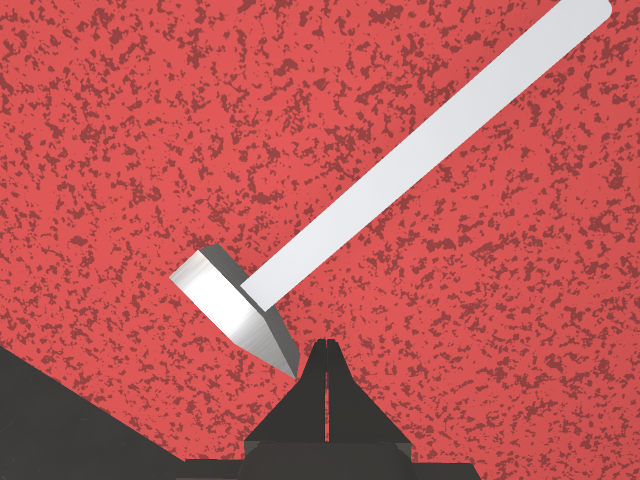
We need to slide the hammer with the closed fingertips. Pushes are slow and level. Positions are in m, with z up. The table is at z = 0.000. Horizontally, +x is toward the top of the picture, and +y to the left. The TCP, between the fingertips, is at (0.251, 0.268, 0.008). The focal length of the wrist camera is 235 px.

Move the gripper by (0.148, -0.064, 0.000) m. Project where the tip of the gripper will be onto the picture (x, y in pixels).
(446, 92)

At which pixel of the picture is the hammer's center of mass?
(260, 285)

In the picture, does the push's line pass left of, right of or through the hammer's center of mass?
Right of it

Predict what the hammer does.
It slides, and turns counterclockwise by about 10° (seen from above).

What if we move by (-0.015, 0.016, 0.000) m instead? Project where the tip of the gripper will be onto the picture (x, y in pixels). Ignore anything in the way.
(300, 366)

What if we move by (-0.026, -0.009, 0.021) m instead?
(343, 412)

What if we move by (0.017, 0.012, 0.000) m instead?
(306, 321)

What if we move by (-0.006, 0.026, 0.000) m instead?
(285, 353)
